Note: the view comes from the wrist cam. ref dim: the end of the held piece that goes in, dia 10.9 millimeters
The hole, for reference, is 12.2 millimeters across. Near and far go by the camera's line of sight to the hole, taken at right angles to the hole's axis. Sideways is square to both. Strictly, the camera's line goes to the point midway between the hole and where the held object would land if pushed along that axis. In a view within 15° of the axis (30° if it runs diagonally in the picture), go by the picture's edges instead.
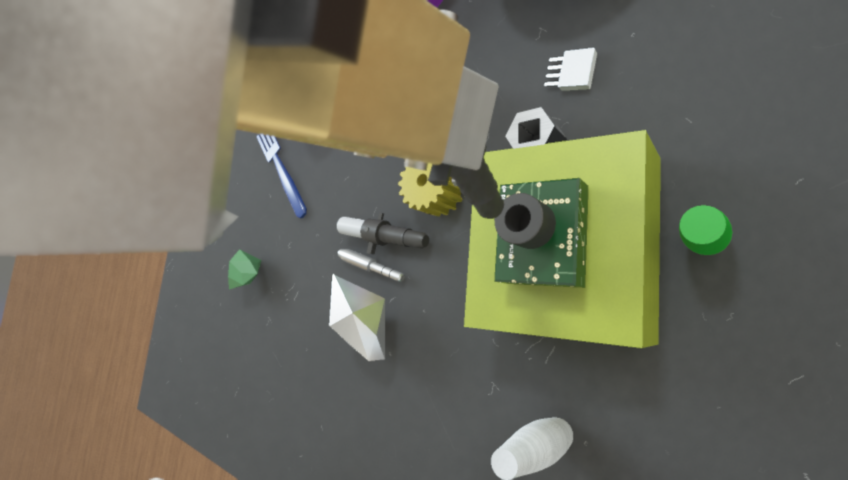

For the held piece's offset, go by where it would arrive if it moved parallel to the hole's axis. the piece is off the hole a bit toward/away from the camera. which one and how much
away, 2 mm
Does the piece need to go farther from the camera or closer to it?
Closer to the camera, by 2 mm.
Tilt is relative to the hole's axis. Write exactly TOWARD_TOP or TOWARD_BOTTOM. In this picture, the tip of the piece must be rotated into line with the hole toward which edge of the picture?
TOWARD_TOP
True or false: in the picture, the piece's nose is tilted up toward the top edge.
False
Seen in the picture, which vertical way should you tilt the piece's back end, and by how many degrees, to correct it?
Down, 19.2°
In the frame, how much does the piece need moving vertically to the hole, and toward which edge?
1 mm, toward the top edge
